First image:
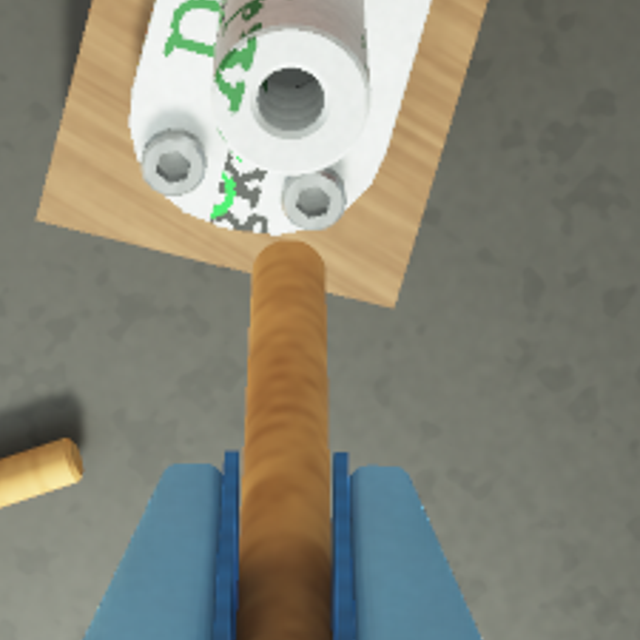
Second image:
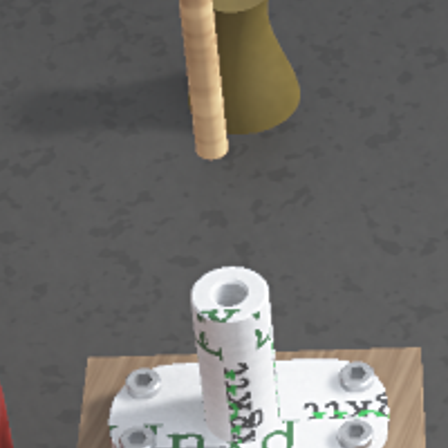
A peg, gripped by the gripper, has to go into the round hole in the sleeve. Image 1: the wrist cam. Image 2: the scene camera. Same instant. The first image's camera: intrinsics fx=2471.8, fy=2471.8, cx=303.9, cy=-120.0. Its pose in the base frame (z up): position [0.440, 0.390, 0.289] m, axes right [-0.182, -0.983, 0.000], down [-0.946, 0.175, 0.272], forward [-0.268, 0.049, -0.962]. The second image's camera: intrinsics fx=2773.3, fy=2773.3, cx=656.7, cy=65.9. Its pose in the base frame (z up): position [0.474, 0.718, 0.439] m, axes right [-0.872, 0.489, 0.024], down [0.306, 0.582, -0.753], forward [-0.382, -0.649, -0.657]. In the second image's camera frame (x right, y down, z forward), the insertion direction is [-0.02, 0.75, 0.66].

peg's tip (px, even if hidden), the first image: (289, 269)
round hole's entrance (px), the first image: (290, 101)
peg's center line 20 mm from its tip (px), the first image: (287, 411)
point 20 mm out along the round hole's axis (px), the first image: (289, 200)
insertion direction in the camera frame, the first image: [0.00, -0.27, 0.96]
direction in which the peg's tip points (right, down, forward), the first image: [0.00, -0.27, 0.96]
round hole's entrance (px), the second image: (229, 292)
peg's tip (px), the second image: (212, 151)
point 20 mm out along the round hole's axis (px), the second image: (219, 206)
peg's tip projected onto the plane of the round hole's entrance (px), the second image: (227, 292)
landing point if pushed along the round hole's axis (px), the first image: (291, 99)

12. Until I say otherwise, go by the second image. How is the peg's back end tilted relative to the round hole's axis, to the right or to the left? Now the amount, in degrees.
0 deg
